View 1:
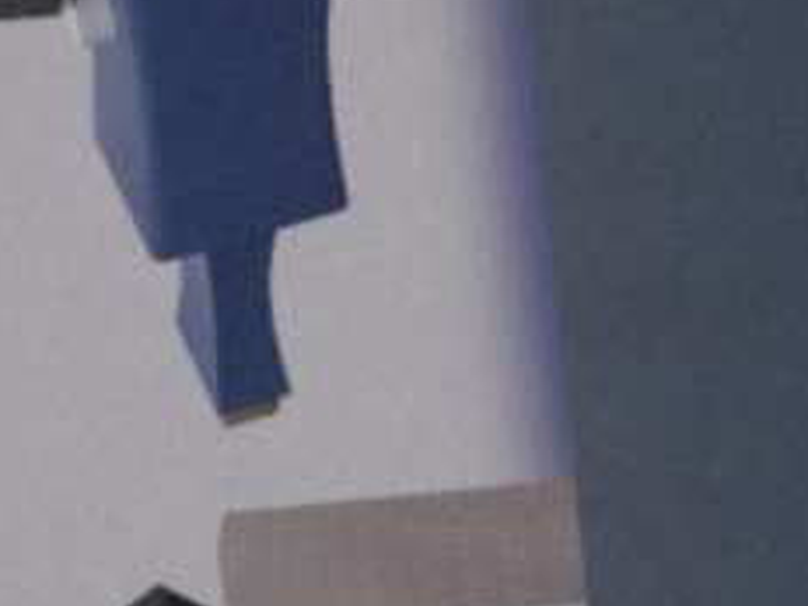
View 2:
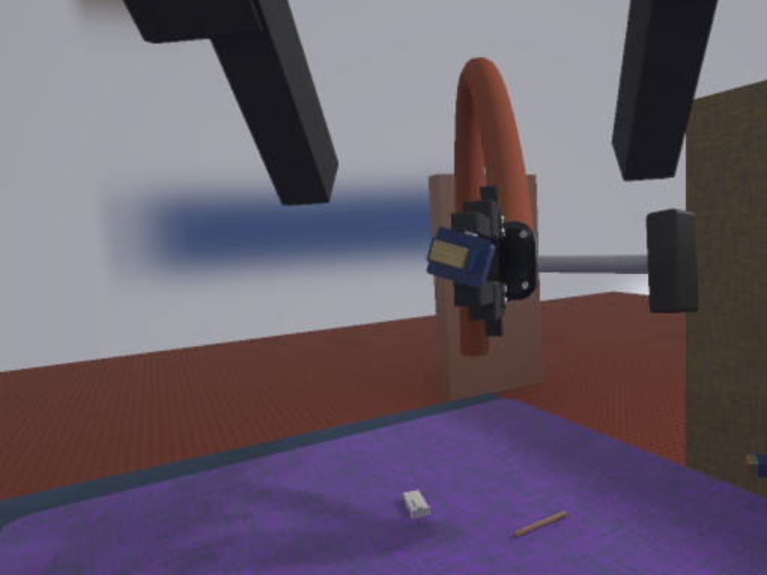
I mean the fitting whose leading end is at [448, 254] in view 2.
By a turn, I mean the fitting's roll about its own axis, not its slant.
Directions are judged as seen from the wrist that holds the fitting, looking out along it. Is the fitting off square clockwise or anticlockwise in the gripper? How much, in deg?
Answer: 19° anticlockwise

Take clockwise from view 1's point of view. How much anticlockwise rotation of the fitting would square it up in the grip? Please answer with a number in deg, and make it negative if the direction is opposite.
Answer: -19

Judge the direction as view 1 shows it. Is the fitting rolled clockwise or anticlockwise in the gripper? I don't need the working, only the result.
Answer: anticlockwise

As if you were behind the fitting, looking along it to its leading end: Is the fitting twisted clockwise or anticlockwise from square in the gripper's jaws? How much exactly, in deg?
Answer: 19° anticlockwise
